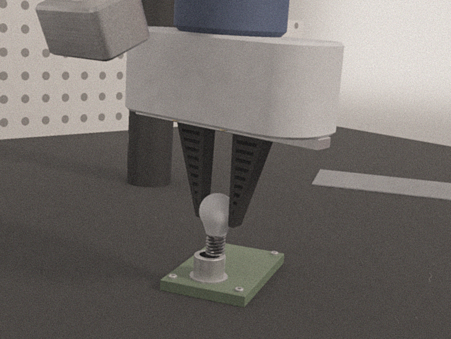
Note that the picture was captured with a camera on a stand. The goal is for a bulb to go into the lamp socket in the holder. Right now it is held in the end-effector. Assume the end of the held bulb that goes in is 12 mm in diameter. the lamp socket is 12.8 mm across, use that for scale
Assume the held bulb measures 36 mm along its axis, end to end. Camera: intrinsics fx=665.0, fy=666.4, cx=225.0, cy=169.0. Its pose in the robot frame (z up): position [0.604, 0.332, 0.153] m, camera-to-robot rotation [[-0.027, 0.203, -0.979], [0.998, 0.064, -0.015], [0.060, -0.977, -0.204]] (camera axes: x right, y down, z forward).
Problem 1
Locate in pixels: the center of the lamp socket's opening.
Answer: (209, 254)
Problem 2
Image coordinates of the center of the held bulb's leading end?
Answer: (215, 253)
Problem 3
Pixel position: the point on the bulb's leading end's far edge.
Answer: (215, 250)
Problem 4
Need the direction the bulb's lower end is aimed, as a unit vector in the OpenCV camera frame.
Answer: [-0.06, 0.98, 0.17]
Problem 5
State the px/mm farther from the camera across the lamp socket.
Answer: 0.6
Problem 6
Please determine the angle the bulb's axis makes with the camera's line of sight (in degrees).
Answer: 73°
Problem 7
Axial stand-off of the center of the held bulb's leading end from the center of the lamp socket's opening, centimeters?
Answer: 0.23 cm
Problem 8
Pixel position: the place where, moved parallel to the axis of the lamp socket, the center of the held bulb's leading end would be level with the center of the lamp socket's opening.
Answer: (214, 257)
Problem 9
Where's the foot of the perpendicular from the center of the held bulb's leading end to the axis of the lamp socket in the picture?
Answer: (210, 250)
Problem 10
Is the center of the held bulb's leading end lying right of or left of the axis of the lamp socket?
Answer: Right
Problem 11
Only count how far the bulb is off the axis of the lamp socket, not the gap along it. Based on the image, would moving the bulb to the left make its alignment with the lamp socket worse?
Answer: No
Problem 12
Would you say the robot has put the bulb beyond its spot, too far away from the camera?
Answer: No
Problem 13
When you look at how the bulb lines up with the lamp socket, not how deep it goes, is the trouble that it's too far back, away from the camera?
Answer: No
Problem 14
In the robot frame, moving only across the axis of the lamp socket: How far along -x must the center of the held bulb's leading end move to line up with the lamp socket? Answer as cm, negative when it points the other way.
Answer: 0.36
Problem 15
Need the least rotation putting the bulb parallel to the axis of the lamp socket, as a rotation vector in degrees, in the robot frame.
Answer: [0, 2, 0]
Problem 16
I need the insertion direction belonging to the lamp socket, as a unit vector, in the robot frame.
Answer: [0.00, 0.00, -1.00]
